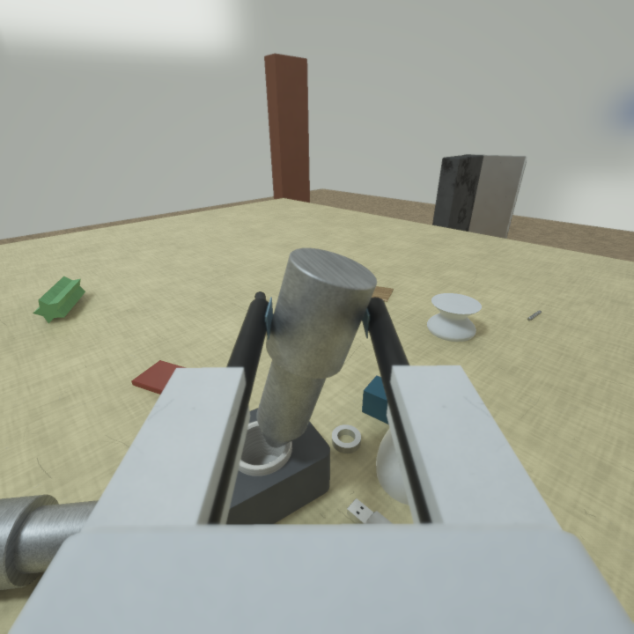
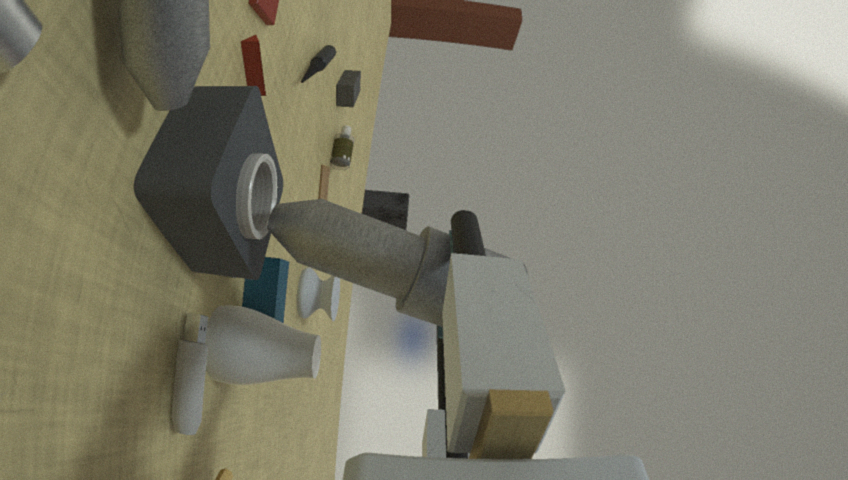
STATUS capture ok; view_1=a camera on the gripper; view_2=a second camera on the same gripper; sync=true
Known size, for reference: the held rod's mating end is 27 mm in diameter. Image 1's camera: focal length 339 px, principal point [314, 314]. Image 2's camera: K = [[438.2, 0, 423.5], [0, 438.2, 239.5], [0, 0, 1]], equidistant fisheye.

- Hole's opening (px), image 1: [261, 442]
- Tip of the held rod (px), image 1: [275, 439]
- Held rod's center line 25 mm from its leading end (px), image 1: [286, 406]
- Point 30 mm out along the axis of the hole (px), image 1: [255, 400]
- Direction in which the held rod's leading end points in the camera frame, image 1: [-0.28, 0.84, 0.46]
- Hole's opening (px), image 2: [264, 196]
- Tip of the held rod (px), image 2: [272, 216]
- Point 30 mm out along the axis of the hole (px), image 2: [338, 202]
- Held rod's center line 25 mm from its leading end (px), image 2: [330, 238]
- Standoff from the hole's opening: 3.0 mm
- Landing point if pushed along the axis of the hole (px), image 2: [265, 215]
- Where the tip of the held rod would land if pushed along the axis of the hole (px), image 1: [275, 443]
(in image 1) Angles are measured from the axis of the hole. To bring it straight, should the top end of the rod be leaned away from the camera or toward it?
Lean it 4 degrees away from the camera.
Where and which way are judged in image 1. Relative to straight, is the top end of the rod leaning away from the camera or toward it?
It leans 4 degrees toward the camera.
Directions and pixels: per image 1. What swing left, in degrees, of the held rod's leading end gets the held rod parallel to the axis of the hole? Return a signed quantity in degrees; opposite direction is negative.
-17
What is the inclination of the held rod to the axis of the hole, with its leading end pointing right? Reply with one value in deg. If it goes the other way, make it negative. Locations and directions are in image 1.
-17
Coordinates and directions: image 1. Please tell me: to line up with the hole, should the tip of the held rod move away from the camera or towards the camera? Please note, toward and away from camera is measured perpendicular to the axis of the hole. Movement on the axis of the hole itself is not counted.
Away
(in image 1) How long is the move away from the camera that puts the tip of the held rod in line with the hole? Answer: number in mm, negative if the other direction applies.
2.3
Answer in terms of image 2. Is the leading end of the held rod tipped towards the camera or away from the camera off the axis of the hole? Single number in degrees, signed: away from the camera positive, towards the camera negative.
-7
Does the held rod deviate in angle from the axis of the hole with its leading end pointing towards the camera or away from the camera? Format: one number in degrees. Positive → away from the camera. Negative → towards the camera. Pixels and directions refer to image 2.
-7
